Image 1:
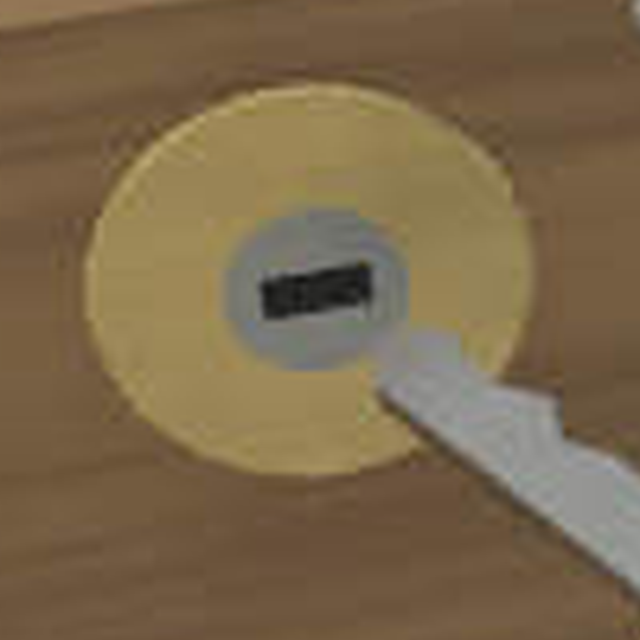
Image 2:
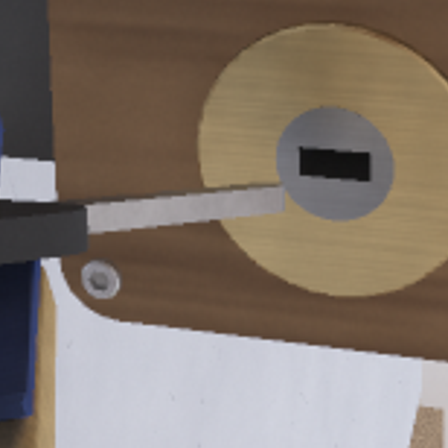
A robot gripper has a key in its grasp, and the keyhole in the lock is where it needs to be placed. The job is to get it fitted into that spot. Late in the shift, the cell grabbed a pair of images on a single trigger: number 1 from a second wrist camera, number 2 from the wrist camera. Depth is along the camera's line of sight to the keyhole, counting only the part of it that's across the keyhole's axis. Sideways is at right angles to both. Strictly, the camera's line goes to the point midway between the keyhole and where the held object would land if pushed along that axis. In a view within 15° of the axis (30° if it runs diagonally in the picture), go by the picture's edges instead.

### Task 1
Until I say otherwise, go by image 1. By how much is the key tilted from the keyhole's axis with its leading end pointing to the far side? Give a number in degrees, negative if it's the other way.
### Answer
-15.9
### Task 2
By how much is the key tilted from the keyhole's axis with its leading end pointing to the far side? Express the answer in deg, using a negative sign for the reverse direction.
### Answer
-15.9
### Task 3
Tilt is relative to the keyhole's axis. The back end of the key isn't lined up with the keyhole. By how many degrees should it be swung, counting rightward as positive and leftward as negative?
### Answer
-29.1°
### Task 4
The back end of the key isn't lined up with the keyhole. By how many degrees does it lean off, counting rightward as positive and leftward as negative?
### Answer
+29.1°
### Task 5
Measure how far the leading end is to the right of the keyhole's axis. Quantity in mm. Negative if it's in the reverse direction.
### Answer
4.0
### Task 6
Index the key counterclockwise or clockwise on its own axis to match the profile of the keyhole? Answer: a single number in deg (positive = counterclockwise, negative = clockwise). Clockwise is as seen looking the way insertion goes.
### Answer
-10.3
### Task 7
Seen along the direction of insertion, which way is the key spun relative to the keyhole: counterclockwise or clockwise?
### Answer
It's spun counterclockwise.
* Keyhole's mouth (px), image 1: x=317, y=291
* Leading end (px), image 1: x=390, y=345
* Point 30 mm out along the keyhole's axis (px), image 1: x=362, y=503
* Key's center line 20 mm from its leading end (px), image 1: x=584, y=491
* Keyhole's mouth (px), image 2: x=334, y=164
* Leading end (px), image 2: x=277, y=195
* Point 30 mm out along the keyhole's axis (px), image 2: x=270, y=281
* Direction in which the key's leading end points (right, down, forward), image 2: [0.75, 0.05, 0.66]
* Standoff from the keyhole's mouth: 10.1 mm
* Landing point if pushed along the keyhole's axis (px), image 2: x=298, y=160
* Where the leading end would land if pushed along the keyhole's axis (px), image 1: x=373, y=281
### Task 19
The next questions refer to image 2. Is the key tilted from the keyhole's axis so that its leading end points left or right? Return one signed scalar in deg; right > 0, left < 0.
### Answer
32.7
